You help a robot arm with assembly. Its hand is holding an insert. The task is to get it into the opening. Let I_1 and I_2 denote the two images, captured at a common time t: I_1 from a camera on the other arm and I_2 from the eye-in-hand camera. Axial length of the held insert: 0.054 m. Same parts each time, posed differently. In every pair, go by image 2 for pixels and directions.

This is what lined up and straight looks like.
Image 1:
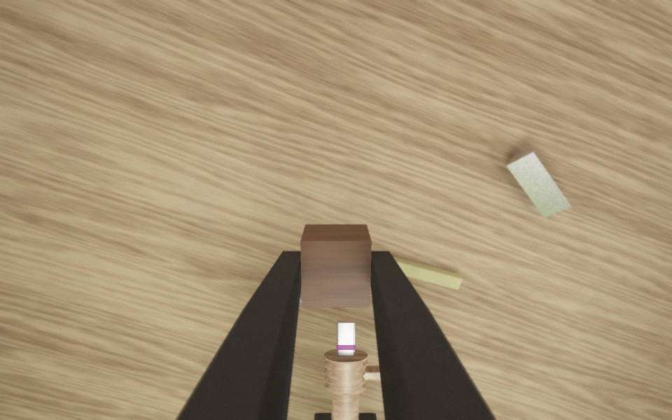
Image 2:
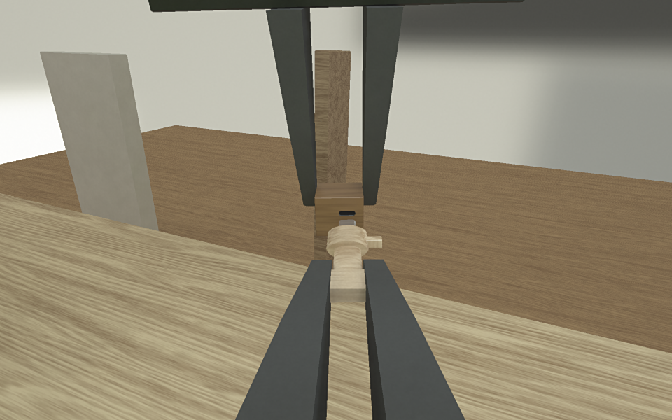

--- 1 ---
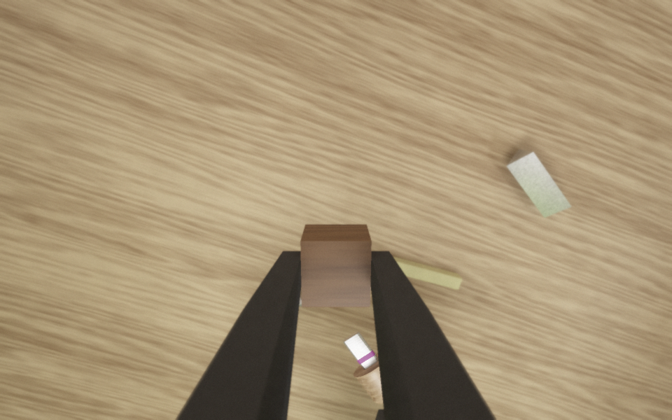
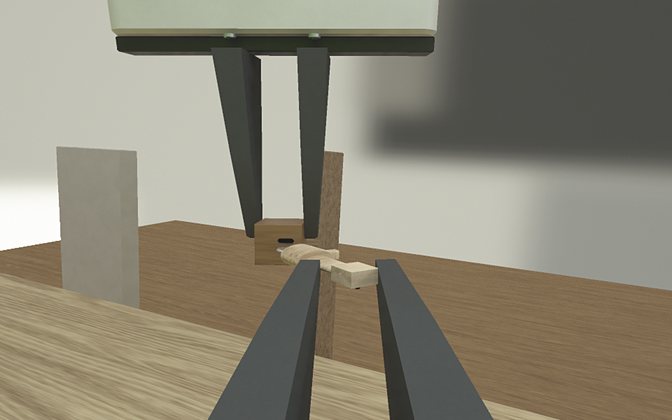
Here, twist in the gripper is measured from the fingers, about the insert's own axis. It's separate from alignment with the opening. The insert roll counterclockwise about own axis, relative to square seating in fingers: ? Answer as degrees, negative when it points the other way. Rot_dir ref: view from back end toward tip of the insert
-2
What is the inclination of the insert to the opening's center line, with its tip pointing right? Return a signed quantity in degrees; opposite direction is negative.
-35
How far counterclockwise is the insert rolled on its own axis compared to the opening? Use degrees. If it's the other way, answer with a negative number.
-1
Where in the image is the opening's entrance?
(285, 241)
